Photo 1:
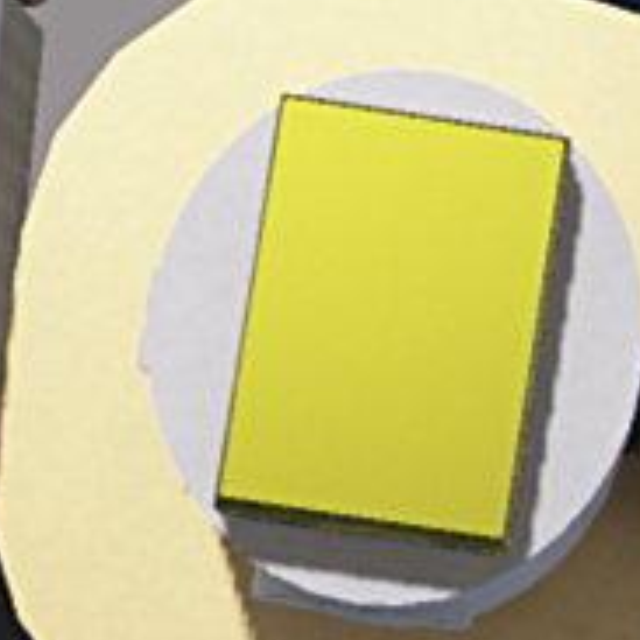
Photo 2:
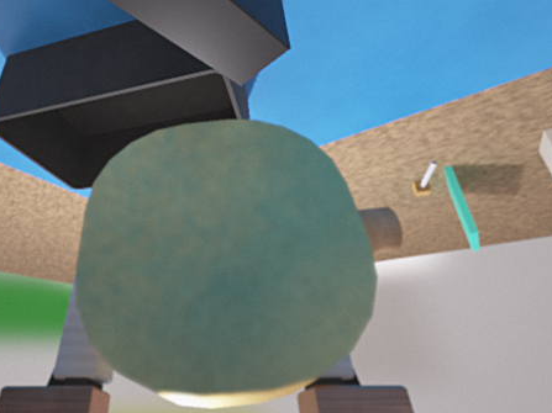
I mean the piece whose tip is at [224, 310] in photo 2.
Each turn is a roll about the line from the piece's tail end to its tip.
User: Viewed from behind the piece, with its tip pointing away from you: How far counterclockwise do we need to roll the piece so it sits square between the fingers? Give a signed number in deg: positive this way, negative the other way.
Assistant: -4

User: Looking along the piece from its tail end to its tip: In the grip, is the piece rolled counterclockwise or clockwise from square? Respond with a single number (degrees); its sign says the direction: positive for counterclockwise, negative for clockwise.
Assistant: 4

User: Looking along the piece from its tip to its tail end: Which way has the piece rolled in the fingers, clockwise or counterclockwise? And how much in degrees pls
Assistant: 4° clockwise

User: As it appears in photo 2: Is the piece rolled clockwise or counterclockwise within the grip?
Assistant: Counterclockwise

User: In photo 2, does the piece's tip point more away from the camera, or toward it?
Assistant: Away
